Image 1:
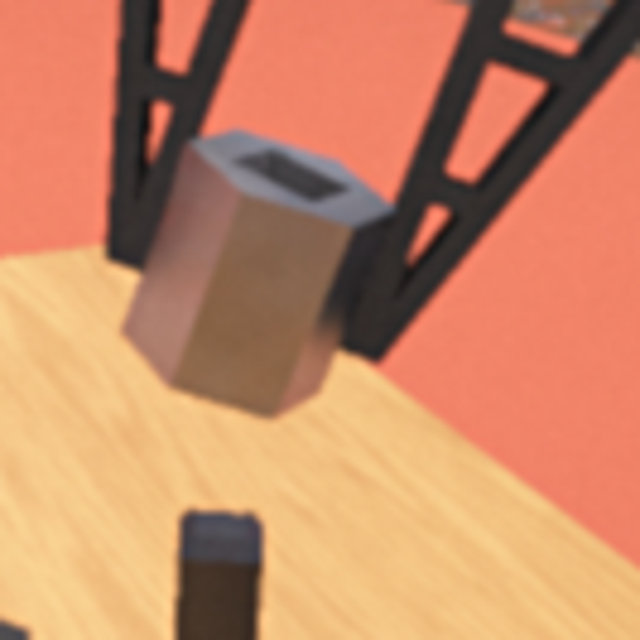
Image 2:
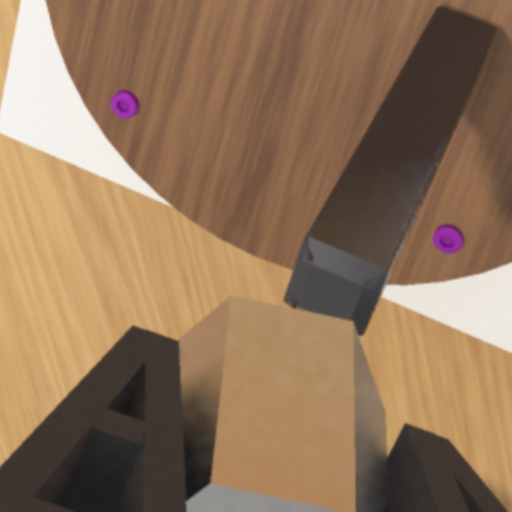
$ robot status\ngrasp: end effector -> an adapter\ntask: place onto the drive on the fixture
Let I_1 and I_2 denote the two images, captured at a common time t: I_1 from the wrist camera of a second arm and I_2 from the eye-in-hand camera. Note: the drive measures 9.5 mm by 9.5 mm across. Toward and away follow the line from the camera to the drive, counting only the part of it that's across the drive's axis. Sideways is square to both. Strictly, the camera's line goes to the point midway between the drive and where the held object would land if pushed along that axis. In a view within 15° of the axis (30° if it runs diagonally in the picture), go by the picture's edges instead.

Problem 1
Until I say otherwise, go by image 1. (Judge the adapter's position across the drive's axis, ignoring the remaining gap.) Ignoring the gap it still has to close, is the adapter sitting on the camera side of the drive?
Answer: No

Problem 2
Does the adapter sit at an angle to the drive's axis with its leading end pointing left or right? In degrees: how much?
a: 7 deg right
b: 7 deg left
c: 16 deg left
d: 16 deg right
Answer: c

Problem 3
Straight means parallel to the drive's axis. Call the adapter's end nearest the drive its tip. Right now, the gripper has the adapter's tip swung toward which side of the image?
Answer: Left

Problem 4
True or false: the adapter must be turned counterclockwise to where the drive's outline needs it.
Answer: True
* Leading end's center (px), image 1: (219, 364)
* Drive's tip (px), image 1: (221, 523)
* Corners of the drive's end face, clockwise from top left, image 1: (187, 504), (257, 508), (257, 544), (185, 539)
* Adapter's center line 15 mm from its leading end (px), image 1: (267, 241)
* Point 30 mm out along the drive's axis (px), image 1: (236, 269)
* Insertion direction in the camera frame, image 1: [-0.02, 0.92, 0.38]
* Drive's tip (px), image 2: (329, 296)
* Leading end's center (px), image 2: (268, 384)
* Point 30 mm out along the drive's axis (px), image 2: (235, 483)
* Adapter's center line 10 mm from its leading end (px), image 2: (263, 464)
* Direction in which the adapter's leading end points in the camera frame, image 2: [0.09, -0.49, 0.87]
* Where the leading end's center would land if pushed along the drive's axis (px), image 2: (323, 280)
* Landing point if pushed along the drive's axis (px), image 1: (210, 516)
